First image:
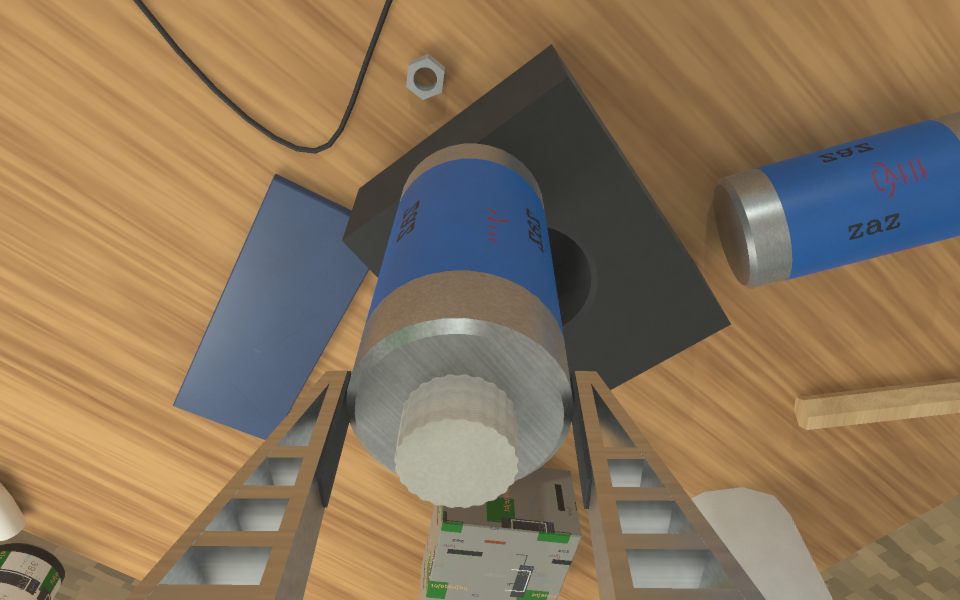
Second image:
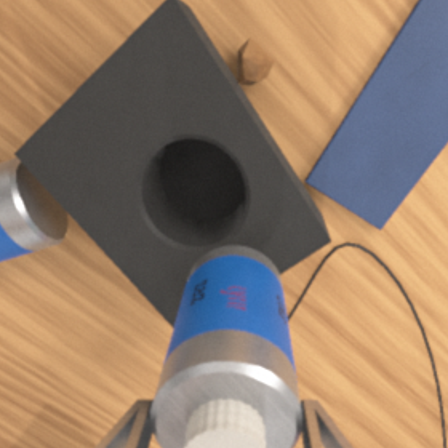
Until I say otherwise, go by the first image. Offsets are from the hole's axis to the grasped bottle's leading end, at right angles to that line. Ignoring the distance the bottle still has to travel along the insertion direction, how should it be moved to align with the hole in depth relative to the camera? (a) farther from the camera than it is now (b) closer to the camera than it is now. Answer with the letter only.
a
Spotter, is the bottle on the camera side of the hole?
Yes
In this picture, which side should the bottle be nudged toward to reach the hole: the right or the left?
It should be nudged toward the right.
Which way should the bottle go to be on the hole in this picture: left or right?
right
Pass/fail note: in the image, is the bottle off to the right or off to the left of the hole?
Off to the left
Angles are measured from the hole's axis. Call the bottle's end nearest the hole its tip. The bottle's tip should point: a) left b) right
a
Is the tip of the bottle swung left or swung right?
It's swung right.
